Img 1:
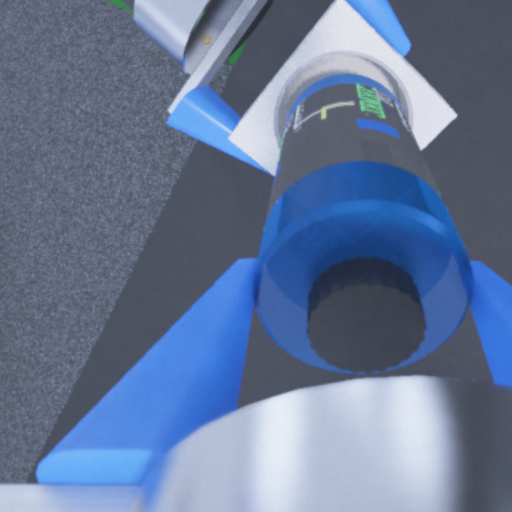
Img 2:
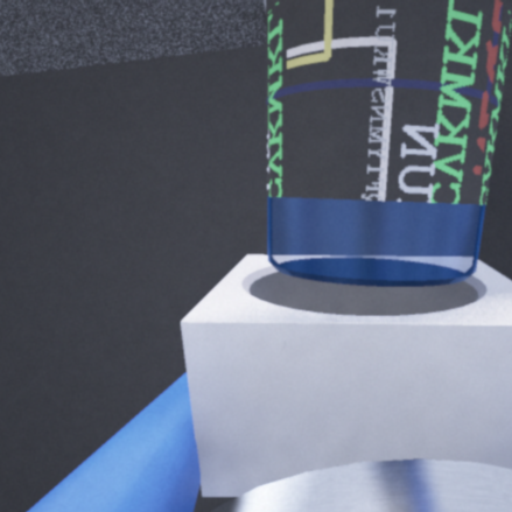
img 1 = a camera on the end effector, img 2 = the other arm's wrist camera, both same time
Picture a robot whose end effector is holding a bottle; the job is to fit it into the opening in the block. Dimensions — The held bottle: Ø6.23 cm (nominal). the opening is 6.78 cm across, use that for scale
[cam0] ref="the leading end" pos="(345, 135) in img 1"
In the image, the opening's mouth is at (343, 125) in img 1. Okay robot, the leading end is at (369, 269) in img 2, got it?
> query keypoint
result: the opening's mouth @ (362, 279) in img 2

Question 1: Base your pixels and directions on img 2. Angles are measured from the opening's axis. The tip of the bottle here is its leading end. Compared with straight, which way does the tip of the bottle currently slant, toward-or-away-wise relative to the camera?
Toward the camera
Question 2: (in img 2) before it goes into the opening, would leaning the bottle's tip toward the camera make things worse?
yes
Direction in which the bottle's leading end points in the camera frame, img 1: [0.00, -0.55, 0.84]
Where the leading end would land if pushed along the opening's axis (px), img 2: (369, 276)
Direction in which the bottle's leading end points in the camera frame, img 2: [-0.03, 0.95, 0.32]
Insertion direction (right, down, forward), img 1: [0.03, -0.50, 0.87]
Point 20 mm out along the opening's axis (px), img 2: (364, 210)
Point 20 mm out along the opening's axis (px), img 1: (343, 136)
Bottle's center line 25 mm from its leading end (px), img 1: (347, 154)
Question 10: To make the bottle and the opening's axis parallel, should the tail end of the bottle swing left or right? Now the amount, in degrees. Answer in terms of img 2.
Left, 1 degree
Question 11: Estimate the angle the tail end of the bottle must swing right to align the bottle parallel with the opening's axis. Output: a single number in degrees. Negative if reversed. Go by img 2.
-1
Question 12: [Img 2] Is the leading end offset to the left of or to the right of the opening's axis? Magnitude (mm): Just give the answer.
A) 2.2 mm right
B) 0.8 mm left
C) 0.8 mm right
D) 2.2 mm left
A
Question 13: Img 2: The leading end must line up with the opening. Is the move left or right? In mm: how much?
Left, 2.2 mm
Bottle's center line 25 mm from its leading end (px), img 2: (375, 182)
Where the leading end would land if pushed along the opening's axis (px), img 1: (345, 134)
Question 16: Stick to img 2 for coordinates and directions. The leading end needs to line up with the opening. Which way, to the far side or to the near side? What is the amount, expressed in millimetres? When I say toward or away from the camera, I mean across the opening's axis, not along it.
Near side, 4.1 mm
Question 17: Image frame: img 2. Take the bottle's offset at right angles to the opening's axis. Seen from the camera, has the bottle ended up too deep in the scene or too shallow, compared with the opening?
Too deep
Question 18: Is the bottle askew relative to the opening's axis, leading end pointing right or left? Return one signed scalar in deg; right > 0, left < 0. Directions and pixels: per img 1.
-1
